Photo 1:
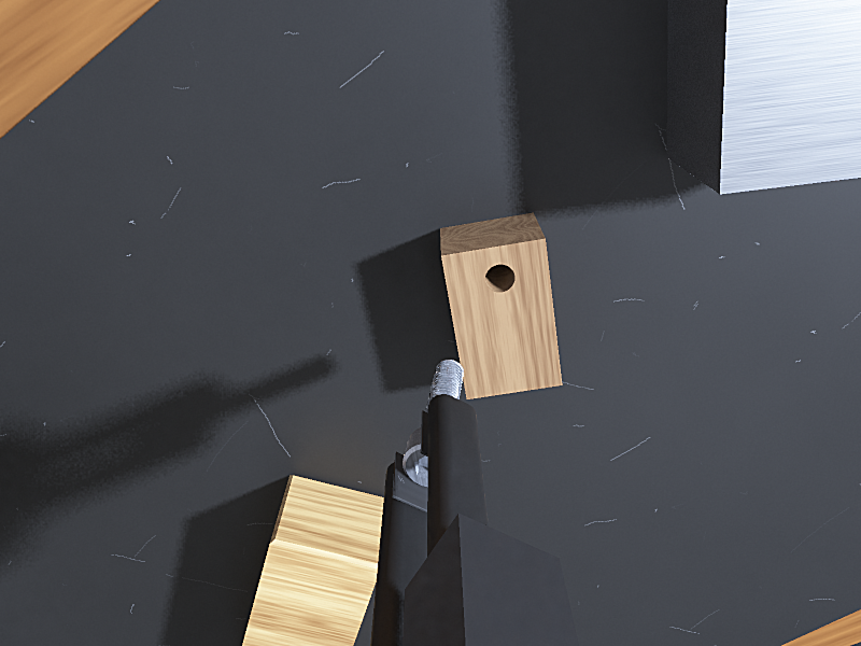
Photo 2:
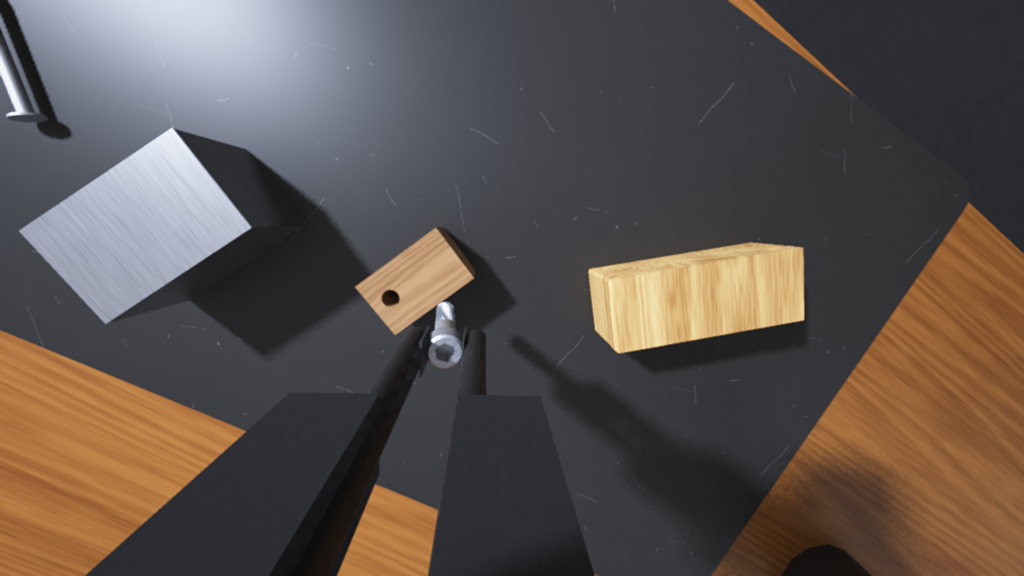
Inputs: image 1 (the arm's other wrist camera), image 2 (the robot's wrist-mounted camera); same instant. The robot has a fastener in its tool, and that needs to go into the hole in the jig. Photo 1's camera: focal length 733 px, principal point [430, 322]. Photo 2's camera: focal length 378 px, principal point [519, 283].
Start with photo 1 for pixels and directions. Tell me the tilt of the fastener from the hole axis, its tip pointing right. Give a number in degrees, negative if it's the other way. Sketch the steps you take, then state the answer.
Tip at [449, 371]
10 mm back along its center line: [445, 390]
If it were straight, that would be at [450, 389]
The difference has a component of 5.1 px left
At about 3.78 px/mm, that's 5.1 / 3.78 = 1.3 mm
Its back end leans asin(1.3 / 10) = 7° that way, so its tip points right
Answer: 7
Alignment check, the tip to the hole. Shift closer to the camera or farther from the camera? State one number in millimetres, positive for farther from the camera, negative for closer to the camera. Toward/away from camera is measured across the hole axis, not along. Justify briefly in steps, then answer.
Photo 1: tip at [449, 371], hole at [500, 278]
Photo 2: tip at [445, 310], hole at [390, 298]
Let g be the gap along the axis, d the offset away from photo 1's camera, and s the offset to the right in photo 1
s ≈ -17.3 mm
In photo 1 it looks 21.5 mm out along the axis: 0.37 g + 0.92 d + 0.11 s = 21.5
In photo 2 it looks -13.6 mm out along the axis: 0.31 g - 0.94 d - 0.1 s = -13.6
Solving: g = 12.5 mm, d = 20.4 mm
Answer: -20.4
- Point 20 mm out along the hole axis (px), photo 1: [506, 306]
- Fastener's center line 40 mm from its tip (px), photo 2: [445, 349]
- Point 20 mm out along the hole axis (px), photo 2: [378, 308]
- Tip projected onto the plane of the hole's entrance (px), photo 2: [448, 303]
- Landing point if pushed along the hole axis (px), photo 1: [448, 351]
